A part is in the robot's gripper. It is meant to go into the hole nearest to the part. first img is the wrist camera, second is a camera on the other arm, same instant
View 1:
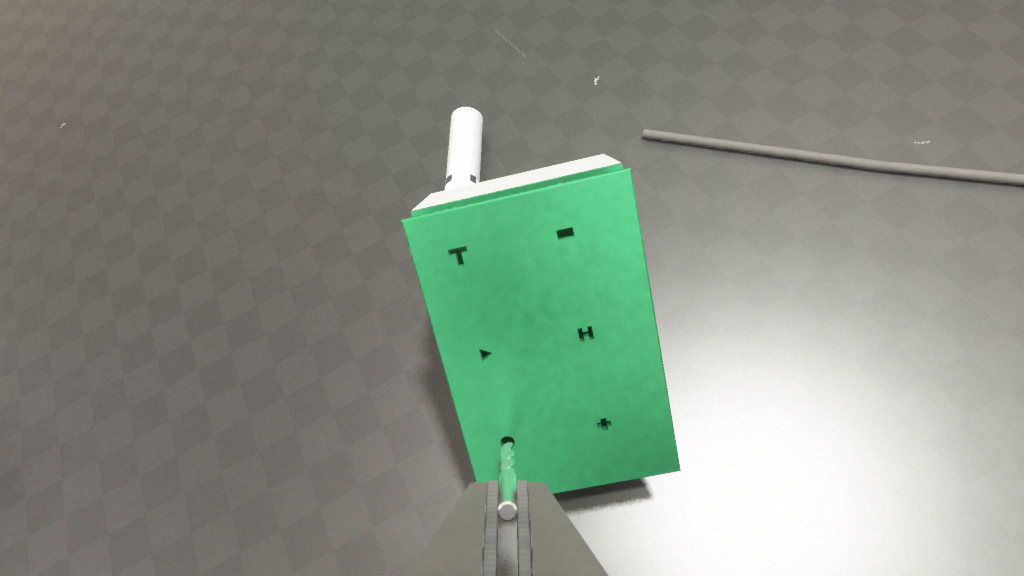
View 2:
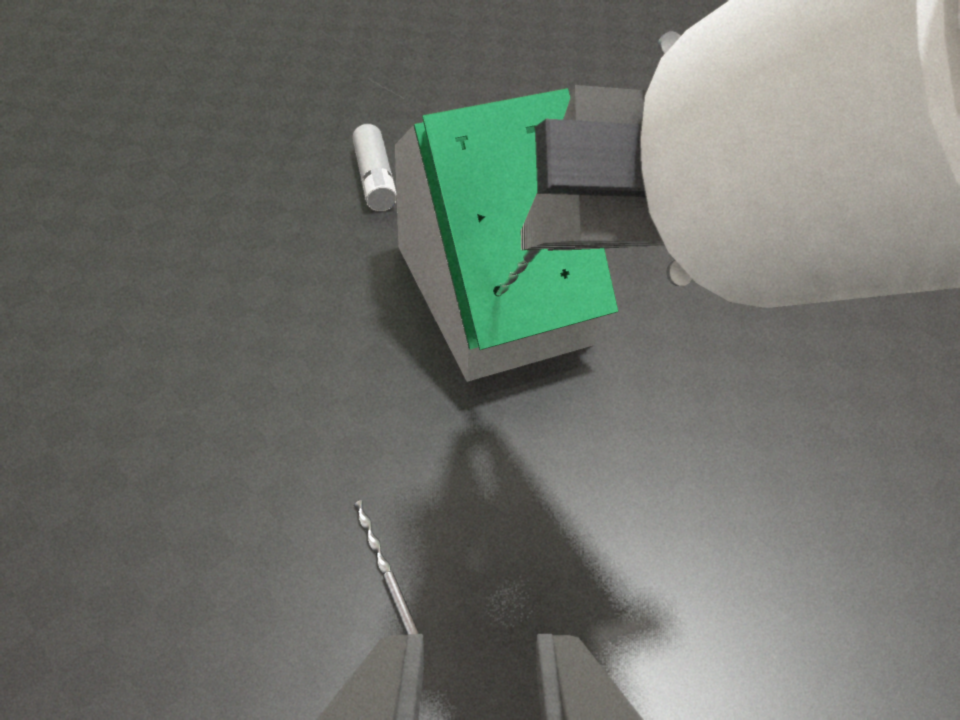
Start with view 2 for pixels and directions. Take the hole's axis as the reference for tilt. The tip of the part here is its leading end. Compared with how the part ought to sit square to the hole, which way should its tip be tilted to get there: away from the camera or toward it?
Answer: Away from the camera

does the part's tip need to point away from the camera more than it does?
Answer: yes

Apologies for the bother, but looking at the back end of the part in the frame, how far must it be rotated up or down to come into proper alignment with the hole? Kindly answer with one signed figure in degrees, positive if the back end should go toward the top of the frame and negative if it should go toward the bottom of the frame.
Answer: -20°

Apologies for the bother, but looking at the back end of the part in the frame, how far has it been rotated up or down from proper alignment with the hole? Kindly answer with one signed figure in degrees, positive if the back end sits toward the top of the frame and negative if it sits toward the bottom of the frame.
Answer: +20°
